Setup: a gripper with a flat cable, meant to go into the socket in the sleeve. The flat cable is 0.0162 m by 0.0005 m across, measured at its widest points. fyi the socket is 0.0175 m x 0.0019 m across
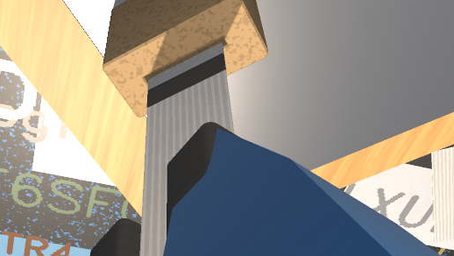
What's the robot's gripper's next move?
It's lined up and straight, so slide it straight in.
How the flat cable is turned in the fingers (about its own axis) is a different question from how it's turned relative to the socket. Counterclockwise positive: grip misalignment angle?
-25°
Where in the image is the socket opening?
(184,61)
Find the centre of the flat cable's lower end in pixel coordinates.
(184,62)
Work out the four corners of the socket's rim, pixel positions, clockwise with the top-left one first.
(143,77), (223,36), (227,45), (148,84)
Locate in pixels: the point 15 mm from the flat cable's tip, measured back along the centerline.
(186,105)
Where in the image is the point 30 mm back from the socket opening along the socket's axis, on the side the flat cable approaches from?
(188,156)
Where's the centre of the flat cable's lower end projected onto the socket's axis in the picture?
(184,62)
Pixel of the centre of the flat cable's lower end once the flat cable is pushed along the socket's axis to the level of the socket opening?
(184,61)
